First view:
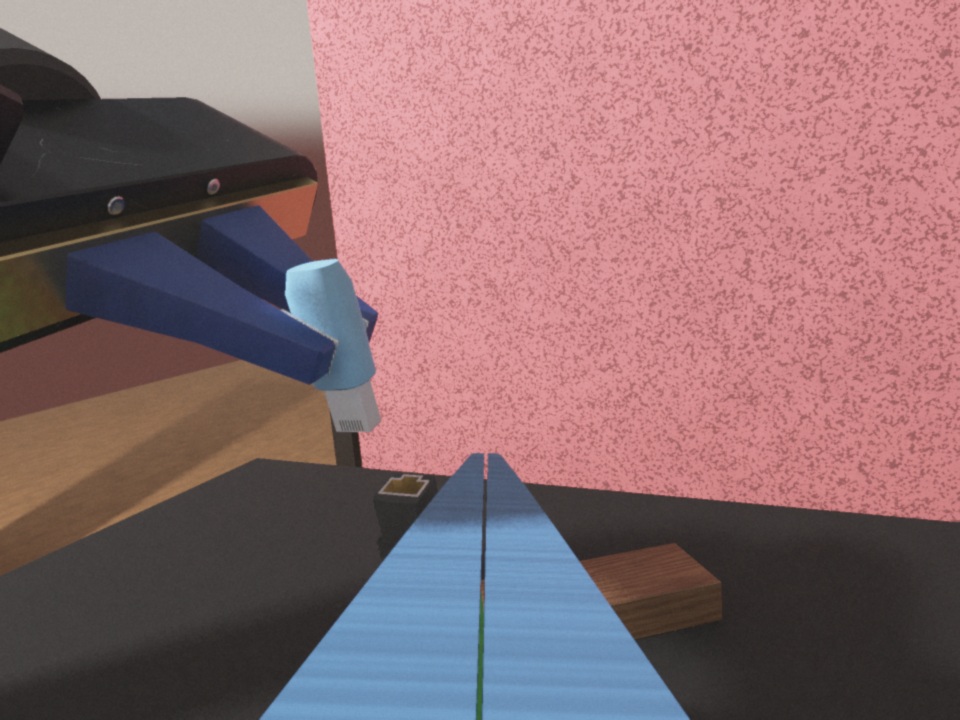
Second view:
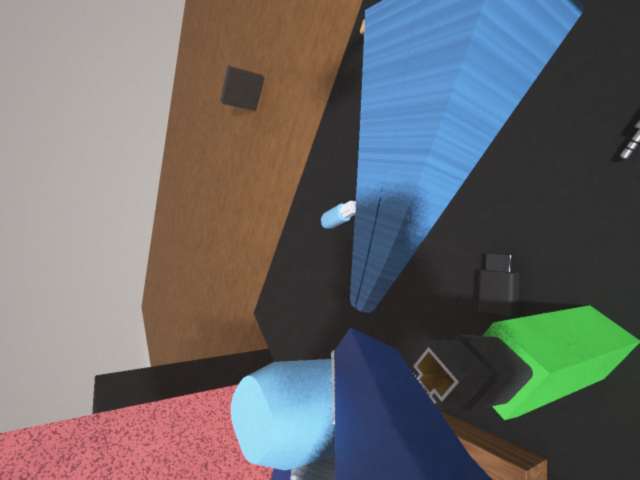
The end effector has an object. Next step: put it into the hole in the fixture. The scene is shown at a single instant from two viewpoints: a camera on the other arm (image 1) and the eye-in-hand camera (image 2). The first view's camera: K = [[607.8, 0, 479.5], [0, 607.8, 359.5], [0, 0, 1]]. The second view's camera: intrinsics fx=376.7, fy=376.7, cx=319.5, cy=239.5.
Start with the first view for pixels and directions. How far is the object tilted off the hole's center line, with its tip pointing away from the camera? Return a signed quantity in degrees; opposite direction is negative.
-1.2
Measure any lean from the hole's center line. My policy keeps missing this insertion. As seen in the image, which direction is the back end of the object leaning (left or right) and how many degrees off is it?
Left, 1.6 degrees
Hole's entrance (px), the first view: [403, 487]
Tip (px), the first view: [359, 426]
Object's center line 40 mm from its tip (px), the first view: [321, 295]
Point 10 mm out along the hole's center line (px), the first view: [397, 458]
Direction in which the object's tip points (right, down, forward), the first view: [0.18, 0.92, 0.35]
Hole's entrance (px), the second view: [435, 373]
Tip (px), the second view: [413, 391]
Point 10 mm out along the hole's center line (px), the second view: [415, 374]
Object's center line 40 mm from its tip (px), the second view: [289, 411]
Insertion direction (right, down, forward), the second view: [0.75, 0.19, 0.63]
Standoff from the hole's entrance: 22.6 mm
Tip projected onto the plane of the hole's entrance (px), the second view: [460, 386]
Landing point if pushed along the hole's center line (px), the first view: [375, 492]
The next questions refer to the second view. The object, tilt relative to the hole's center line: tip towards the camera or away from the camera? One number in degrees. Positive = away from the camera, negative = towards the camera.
1.2
